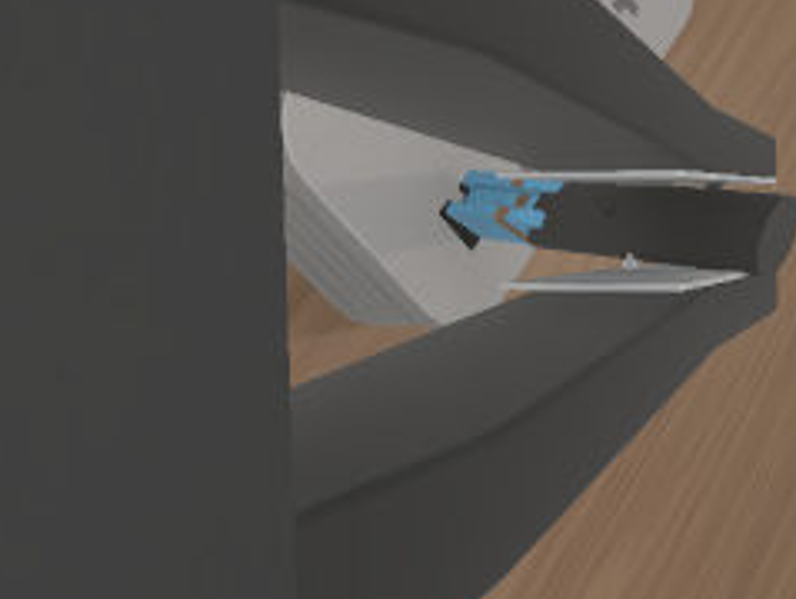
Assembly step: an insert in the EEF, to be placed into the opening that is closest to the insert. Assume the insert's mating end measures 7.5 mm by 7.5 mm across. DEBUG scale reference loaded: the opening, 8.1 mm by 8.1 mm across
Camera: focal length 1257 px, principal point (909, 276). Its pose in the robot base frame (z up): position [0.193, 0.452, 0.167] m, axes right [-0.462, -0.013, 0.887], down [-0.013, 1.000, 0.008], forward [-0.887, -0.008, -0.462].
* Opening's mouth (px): (469, 212)
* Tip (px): (474, 204)
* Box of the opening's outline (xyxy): [442, 176, 495, 248]
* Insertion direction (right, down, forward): [-0.89, -0.01, 0.46]
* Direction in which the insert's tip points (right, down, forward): [-0.81, -0.10, 0.57]
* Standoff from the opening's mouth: 1.8 mm
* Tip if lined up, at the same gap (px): (478, 212)
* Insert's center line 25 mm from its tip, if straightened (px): (602, 201)
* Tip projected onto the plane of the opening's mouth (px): (465, 204)
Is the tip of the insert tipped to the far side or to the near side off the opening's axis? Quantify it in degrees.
8.0° to the far side
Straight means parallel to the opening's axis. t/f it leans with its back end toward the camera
true
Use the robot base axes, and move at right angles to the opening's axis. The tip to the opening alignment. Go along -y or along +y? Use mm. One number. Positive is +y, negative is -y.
1.1
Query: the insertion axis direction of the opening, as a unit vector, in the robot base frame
[0.00, 0.00, -1.00]
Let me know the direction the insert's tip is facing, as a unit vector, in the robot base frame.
[-0.13, -0.09, -0.99]
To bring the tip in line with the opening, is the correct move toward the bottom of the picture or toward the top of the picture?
Down
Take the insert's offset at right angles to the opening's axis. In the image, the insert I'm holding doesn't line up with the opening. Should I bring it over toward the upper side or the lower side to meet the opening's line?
lower
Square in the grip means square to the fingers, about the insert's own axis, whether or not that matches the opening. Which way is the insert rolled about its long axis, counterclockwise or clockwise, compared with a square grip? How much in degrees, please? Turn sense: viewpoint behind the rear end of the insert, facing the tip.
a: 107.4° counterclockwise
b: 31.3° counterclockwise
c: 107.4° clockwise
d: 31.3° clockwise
d
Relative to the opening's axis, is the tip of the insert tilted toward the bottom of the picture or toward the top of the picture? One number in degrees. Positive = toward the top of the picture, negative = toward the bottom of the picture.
4.5
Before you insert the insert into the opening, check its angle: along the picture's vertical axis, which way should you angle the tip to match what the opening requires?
Down
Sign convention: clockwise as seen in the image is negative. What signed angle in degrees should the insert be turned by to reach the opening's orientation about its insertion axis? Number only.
-13.5
